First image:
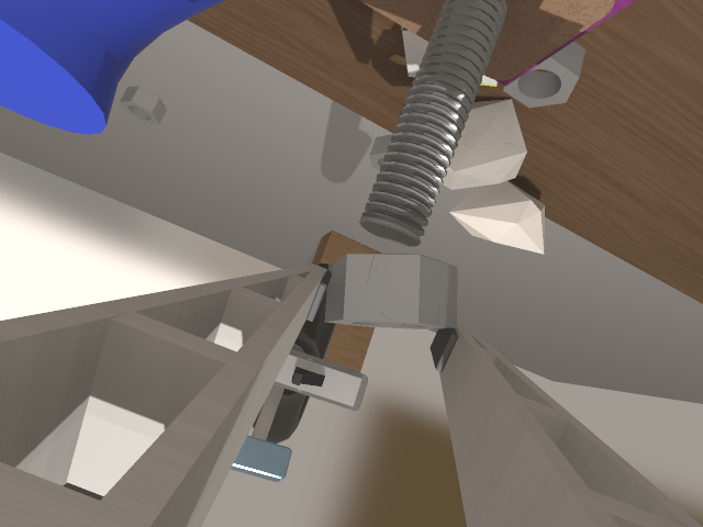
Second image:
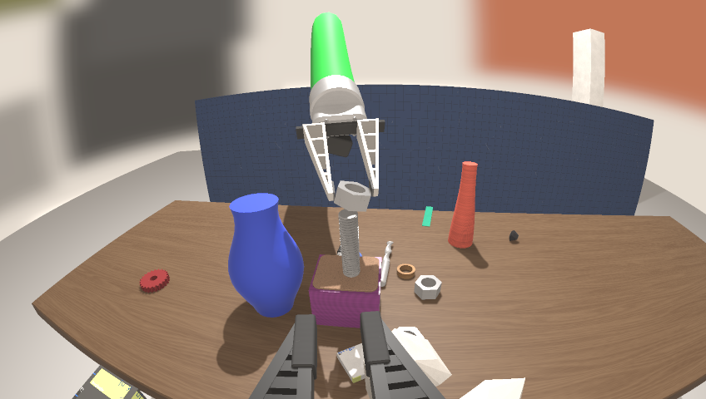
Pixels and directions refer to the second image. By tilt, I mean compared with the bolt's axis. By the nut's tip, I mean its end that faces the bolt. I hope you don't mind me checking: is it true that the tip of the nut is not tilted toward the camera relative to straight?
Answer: No
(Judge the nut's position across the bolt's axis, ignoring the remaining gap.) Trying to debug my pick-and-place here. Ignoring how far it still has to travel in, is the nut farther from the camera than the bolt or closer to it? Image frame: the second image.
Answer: Farther
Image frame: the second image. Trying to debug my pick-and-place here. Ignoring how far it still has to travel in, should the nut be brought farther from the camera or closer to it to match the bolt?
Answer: Closer
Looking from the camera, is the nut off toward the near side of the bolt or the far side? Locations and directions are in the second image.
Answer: Far side
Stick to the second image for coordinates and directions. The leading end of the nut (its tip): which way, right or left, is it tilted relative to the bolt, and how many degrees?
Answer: Left, 17.1°
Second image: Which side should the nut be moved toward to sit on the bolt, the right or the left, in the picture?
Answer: left
